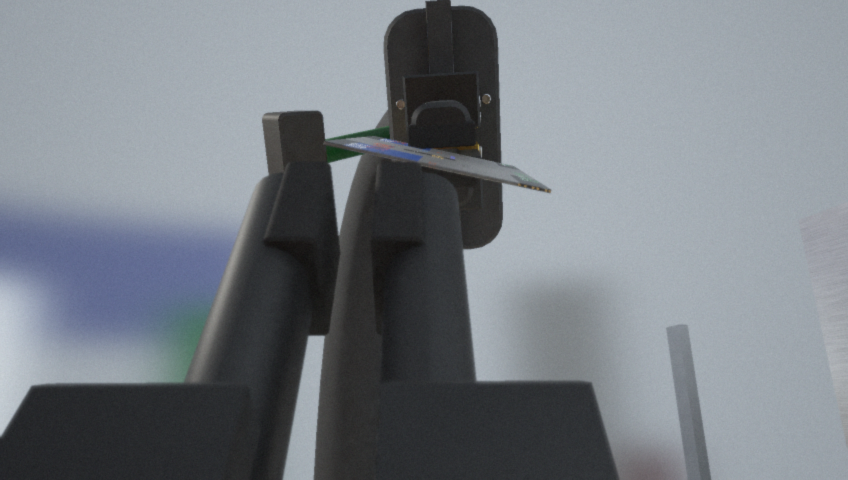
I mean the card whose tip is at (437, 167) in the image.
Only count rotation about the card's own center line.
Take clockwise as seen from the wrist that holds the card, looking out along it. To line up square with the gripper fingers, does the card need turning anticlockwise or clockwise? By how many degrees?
clockwise, 15 degrees
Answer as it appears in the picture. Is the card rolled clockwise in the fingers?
yes
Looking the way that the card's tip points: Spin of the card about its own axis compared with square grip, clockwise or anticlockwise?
anticlockwise
